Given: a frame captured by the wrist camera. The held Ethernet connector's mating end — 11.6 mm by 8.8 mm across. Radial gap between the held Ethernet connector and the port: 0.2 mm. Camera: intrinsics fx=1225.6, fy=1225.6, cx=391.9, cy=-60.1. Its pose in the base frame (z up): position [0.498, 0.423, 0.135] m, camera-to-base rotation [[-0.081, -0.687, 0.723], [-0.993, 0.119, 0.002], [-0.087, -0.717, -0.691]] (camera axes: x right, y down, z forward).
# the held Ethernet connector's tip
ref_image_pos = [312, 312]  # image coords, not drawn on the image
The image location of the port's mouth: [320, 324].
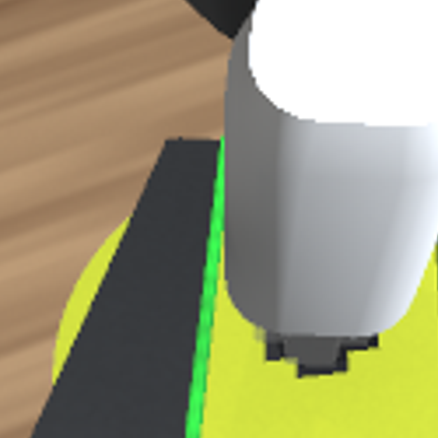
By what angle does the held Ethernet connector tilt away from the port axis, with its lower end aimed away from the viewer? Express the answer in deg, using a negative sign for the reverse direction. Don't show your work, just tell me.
14
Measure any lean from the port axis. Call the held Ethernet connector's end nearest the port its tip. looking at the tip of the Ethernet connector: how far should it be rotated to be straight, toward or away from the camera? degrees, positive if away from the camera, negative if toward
-14°
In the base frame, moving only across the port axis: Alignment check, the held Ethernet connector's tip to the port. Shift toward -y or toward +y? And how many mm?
1 mm -y
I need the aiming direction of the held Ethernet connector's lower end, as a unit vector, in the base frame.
[0.22, 0.18, -0.96]
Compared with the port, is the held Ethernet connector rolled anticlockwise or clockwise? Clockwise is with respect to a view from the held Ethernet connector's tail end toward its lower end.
Clockwise
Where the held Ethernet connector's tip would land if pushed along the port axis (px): [314, 321]
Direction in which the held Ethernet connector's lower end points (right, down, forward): [-0.11, 0.56, 0.82]
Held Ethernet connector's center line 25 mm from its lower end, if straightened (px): [275, 171]
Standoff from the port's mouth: 2 mm
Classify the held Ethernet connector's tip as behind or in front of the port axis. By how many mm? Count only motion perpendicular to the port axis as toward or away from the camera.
1 mm behind
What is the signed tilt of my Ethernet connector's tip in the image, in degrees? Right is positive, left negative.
-8°
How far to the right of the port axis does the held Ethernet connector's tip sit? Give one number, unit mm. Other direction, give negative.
-1
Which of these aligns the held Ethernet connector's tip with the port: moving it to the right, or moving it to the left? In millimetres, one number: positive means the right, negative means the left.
1
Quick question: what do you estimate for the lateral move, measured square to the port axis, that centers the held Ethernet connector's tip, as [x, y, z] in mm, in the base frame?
[-0.4, -0.6, 0.0]
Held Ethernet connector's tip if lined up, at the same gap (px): [318, 315]
